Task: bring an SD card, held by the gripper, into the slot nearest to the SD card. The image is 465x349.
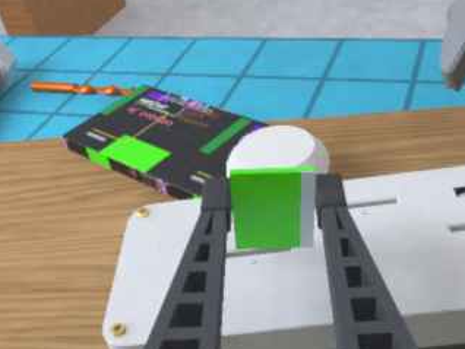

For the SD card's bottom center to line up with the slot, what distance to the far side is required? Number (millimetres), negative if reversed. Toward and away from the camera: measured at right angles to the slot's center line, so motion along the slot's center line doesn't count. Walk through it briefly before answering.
Bottom at [274, 246], slot at [253, 250]
Gap along the axis ≈ 6.7 mm
Pushed straight in, it lands at [277, 261]
Its miss has a component of 15.2 px to the near side
Scale that way ≈ 2.18 px/mm
Offset = 15.2 / 2.18 = 7.0 mm
Final answer: +7.0

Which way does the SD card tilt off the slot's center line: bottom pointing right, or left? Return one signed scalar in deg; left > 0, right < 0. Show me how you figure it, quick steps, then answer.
Bottom at [274, 246]
30 mm back along its center line: [272, 175]
If it were straight, that would be at [260, 169]
The difference has a component of 10.7 px right
At about 3.55 px/mm, that's 10.7 / 3.55 = 3.0 mm
Its top leans asin(3.0 / 30) = 6° that way, so its bottom points left
Final answer: +6

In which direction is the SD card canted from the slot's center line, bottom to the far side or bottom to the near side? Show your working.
If it were straight, the SD card would be seen about 47° from end-on
It's seen about 41° from end-on
Its top leans 47 - 41 = 6° to the near side, so its bottom points to the far side
Final answer: Far side

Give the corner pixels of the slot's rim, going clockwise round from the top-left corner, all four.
[216, 252], [290, 243], [290, 249], [216, 258]

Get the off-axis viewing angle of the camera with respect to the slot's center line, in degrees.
47

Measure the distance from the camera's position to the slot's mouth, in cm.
20.7 cm

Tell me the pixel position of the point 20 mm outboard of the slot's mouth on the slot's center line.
[243, 204]

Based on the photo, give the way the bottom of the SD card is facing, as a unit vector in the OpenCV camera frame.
[0.02, 0.75, 0.66]
